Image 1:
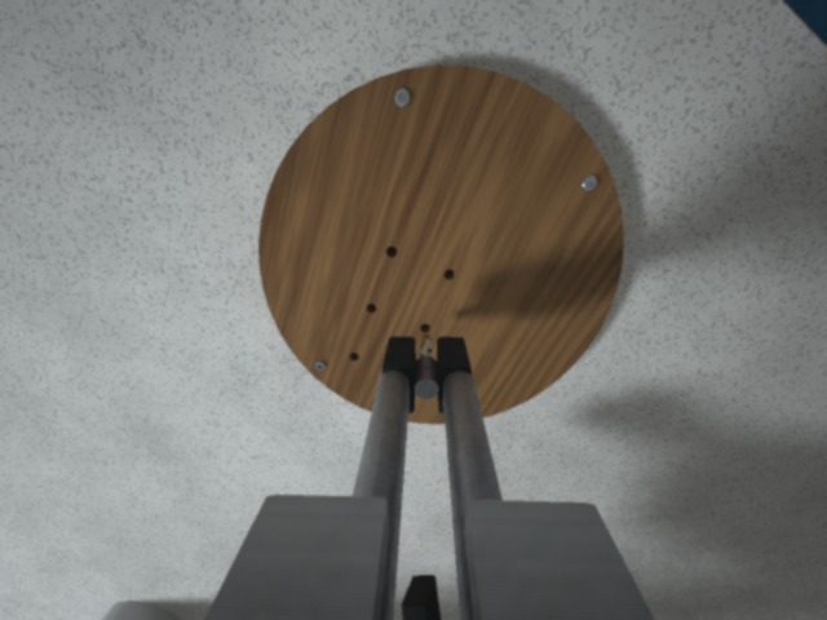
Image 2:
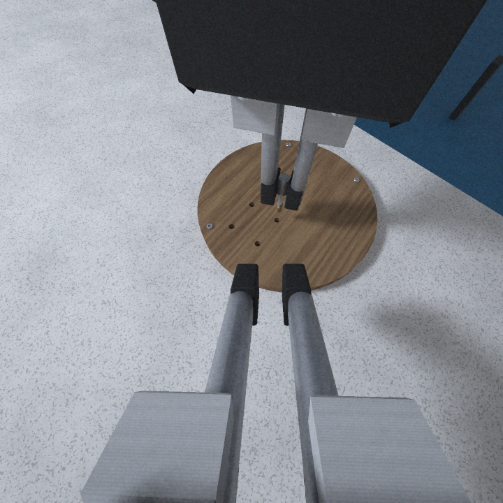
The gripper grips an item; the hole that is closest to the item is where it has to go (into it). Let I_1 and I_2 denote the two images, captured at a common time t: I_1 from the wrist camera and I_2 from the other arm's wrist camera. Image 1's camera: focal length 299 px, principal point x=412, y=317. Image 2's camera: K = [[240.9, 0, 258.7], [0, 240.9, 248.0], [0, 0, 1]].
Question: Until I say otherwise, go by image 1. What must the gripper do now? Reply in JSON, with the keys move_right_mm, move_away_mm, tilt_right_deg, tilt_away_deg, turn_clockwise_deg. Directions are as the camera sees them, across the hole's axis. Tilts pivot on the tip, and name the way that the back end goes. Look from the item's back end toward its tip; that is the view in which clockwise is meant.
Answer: {"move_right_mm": -0.2, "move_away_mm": 1.3, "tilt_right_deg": 0, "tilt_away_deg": 1, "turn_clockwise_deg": 0}
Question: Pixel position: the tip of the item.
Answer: x=425, y=337
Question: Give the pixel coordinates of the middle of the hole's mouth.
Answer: x=425, y=328
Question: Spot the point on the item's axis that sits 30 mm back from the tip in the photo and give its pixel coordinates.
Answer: x=426, y=379
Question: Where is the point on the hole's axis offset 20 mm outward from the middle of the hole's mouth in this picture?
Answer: x=425, y=350
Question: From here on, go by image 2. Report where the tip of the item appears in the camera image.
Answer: x=279, y=210
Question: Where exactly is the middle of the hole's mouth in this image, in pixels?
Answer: x=277, y=220
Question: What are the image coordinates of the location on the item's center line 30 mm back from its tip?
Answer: x=283, y=183
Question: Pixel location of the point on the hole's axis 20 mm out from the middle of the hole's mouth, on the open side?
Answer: x=279, y=205
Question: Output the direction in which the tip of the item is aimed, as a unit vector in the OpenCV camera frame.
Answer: [-0.03, 0.45, 0.89]
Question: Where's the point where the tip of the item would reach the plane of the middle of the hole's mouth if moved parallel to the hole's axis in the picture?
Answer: x=277, y=218
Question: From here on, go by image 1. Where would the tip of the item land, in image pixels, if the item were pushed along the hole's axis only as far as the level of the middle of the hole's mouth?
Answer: x=425, y=325
